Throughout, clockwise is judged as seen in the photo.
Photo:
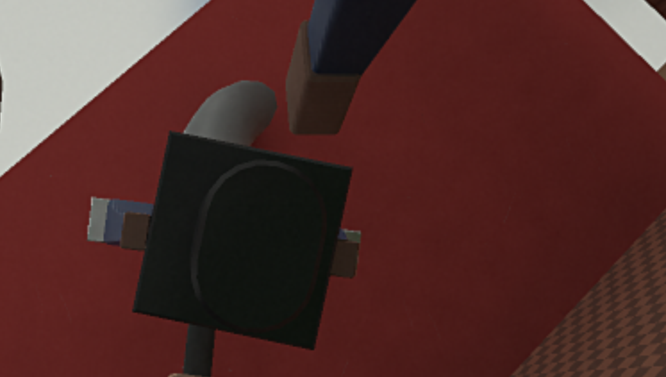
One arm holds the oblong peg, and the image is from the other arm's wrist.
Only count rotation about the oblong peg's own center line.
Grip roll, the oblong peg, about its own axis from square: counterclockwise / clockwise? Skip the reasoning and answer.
Clockwise
